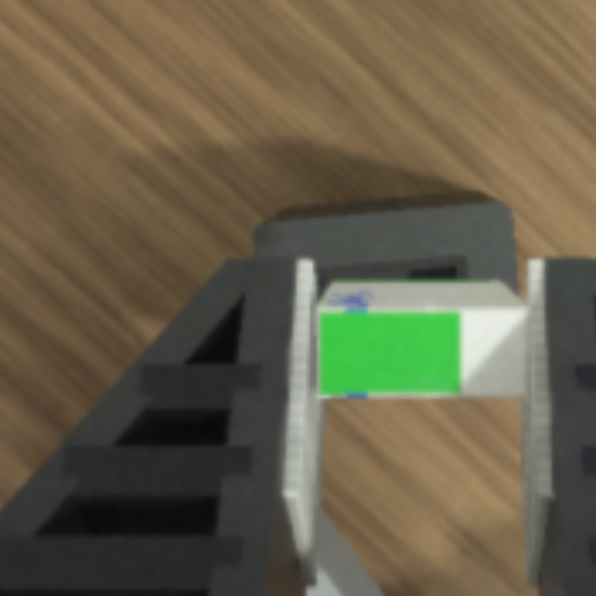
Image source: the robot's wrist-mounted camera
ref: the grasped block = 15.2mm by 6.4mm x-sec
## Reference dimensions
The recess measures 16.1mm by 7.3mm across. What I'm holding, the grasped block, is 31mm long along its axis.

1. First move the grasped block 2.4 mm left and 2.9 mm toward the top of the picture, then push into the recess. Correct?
Not yet. That move goes the wrong way. Turn the grasped block 5° counterclockwise, as seen from its back end. Shift the grasped block 2.4 mm left and 2.9 mm toward the bottom of the picture. Then guide it straight in.

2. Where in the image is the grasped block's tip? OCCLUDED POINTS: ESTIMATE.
(416, 315)

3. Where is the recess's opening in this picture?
(390, 303)

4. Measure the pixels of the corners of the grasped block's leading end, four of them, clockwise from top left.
(333, 281), (499, 280), (499, 349), (333, 350)

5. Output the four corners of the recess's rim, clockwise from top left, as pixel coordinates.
(318, 279), (456, 266), (461, 328), (323, 341)

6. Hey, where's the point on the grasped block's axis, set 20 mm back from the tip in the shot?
(420, 337)

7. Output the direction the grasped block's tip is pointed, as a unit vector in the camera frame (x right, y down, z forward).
[-0.03, -0.04, 1.00]

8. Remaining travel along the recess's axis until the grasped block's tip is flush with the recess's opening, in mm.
Can't tell exactly when looking along the axis: roughly 26 to 45 mm. A look from the side would settle it.

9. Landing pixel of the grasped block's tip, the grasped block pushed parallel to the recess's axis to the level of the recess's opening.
(410, 278)

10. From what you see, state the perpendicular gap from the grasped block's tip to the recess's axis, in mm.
3.8
